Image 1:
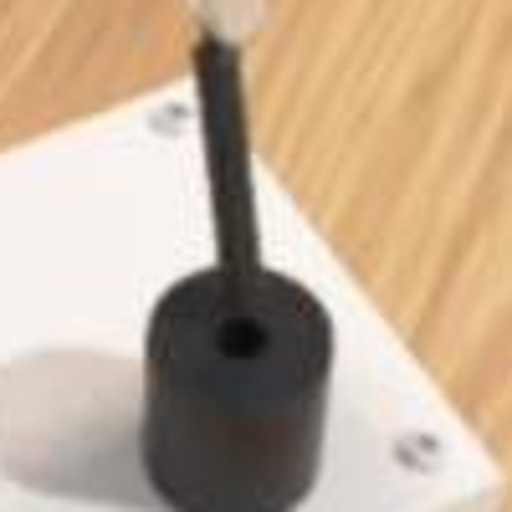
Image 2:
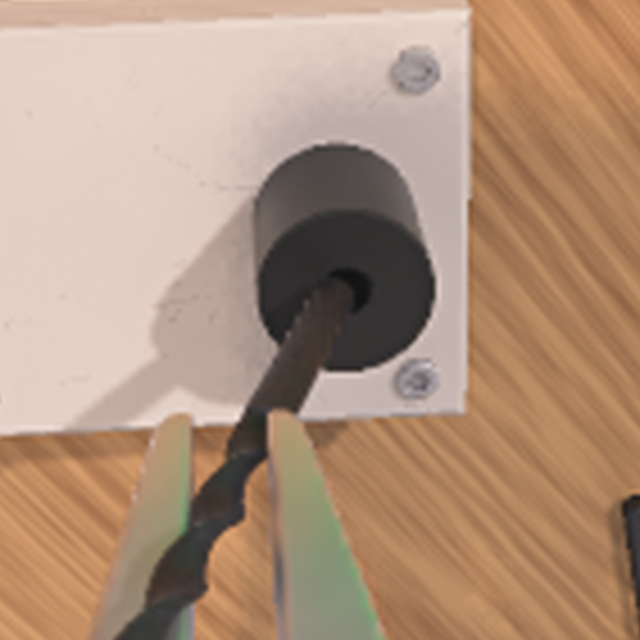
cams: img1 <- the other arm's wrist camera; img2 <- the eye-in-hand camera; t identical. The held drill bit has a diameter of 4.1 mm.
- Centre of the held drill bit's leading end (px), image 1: [244, 301]
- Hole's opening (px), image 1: [240, 334]
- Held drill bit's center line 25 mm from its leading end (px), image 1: [216, 68]
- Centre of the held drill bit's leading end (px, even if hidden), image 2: [334, 295]
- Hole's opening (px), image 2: [346, 293]
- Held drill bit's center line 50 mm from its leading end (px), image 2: [179, 582]
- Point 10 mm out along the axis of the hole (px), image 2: [354, 338]
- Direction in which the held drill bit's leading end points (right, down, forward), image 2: [0.23, -0.44, 0.87]
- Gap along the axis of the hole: 2.6 mm
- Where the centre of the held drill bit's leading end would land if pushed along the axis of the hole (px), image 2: [332, 284]
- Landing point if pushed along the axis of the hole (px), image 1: [243, 319]
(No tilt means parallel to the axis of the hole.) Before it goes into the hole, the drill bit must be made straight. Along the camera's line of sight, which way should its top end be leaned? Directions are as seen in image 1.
Toward the camera
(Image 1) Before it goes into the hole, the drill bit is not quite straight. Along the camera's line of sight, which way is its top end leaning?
Away from the camera
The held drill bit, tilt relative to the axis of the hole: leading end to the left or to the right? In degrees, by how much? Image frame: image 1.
Right, 9 degrees
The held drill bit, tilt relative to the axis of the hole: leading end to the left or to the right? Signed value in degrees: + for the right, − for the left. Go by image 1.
9
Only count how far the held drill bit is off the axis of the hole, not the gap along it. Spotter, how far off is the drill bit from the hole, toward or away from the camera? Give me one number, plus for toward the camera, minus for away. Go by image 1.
-1.7 mm
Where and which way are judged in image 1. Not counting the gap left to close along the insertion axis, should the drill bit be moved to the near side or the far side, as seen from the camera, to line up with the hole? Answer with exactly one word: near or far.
near
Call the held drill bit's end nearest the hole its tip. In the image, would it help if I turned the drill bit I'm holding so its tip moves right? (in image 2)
No
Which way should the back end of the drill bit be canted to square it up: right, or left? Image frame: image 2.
It should be canted right.
